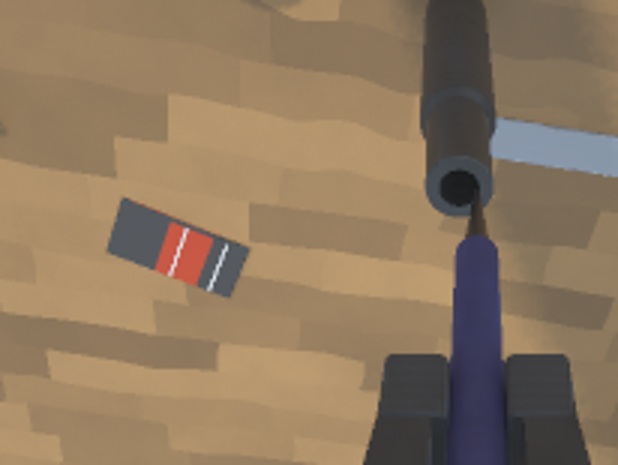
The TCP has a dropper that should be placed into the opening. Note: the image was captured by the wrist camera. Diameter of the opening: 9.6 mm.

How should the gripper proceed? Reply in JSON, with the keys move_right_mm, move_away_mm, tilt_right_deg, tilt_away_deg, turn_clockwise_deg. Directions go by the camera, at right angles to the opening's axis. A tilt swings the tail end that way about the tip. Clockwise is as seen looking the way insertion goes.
{"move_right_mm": -4.1, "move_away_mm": -0.1, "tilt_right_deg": 1, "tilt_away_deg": 6, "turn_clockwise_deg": 0}
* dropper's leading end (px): (476, 190)
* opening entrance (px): (459, 188)
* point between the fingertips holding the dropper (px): (476, 384)
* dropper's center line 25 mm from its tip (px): (476, 240)
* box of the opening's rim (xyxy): [439, 169, 479, 206]
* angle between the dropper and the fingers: 0°
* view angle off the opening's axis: 29°
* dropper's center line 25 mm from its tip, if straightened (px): (479, 250)
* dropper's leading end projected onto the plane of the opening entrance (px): (476, 188)
